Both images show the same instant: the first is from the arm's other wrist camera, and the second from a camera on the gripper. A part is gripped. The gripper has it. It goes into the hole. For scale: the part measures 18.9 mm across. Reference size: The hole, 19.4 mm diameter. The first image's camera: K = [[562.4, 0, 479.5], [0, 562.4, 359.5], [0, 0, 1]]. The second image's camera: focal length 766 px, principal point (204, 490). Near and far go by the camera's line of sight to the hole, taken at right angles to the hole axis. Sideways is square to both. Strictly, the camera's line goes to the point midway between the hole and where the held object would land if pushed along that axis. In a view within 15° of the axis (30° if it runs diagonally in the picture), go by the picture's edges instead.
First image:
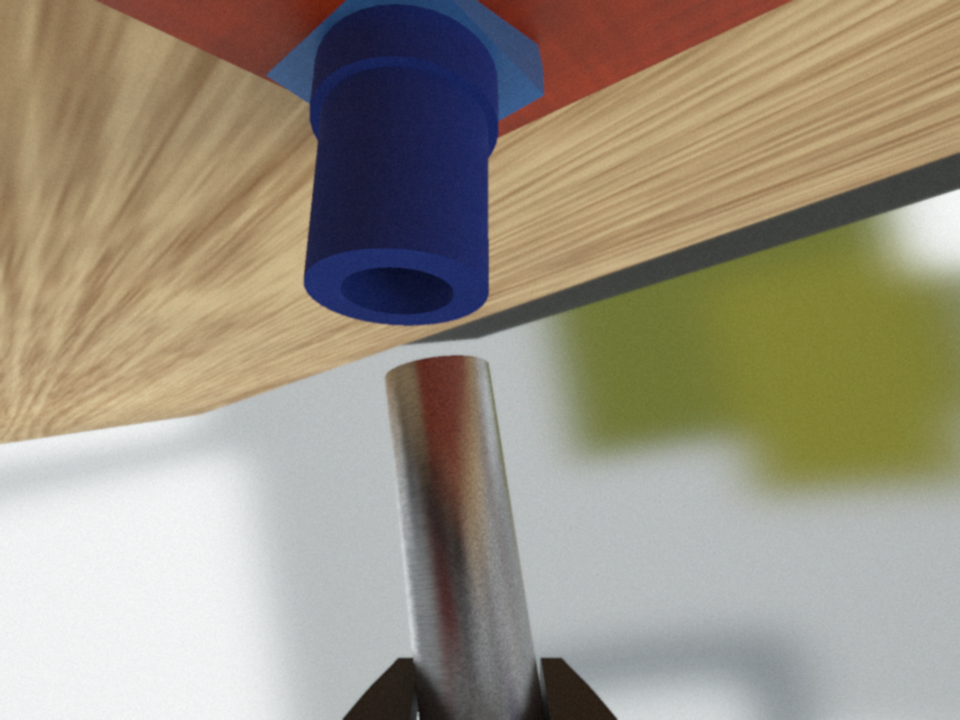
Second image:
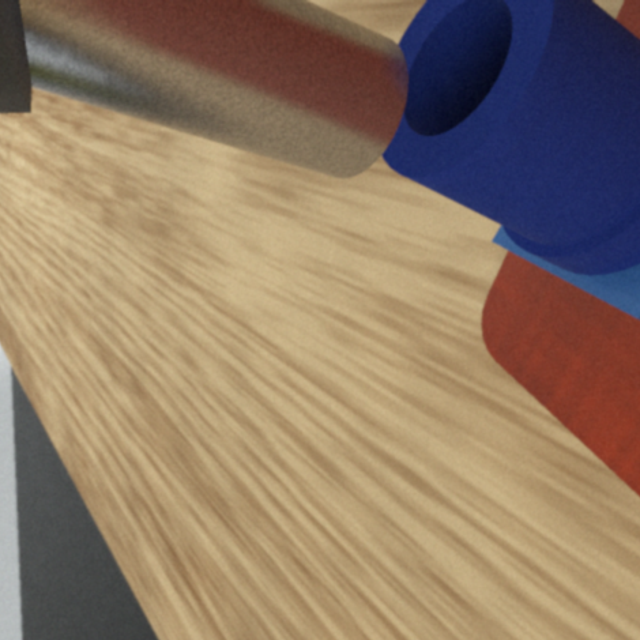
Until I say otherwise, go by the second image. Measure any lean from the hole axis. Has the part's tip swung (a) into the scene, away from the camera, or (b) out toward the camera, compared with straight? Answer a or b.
a
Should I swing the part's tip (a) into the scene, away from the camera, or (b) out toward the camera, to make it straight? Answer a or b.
b
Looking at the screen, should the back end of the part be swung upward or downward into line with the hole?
upward
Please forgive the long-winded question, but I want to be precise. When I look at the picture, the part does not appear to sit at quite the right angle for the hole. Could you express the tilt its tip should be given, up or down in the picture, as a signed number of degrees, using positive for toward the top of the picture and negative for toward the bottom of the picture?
-5°
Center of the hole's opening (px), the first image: (398, 293)
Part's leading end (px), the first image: (437, 372)
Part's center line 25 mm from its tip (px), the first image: (455, 514)
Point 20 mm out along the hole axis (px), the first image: (392, 406)
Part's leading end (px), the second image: (356, 109)
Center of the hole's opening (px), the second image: (454, 67)
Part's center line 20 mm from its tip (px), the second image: (245, 67)
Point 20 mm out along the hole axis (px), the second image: (352, 2)
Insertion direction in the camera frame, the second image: [0.84, 0.13, 0.53]
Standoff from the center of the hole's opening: 11.8 mm
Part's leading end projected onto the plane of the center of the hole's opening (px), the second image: (414, 140)
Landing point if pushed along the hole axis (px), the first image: (438, 311)
